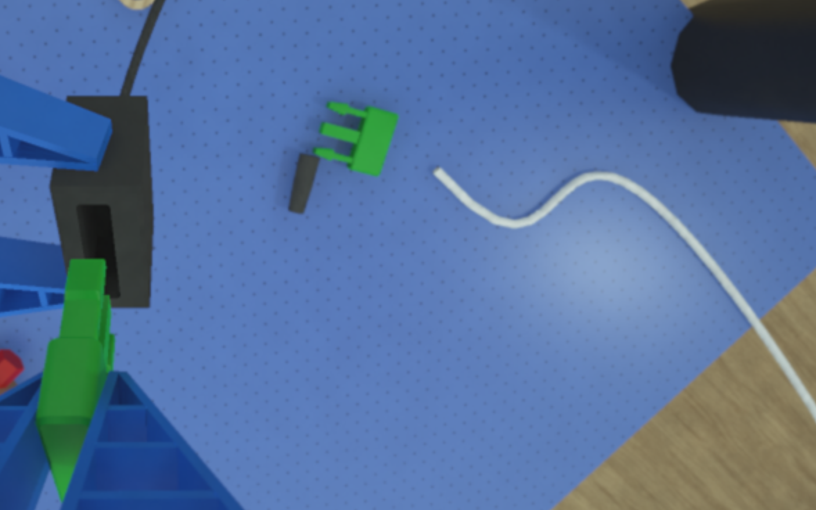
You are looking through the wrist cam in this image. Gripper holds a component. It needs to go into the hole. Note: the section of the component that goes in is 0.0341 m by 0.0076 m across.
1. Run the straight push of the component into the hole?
Yes. It's lined up and straight, so guide it straight in.
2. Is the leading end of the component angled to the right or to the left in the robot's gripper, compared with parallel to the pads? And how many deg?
0 deg
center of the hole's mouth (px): (99, 254)
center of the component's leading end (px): (94, 303)
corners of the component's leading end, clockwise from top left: (69, 258), (104, 258), (115, 341), (85, 341)
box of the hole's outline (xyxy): [75, 204, 120, 298]
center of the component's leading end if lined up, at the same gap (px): (94, 303)
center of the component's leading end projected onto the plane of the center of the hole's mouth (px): (99, 254)
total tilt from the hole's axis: 0 deg
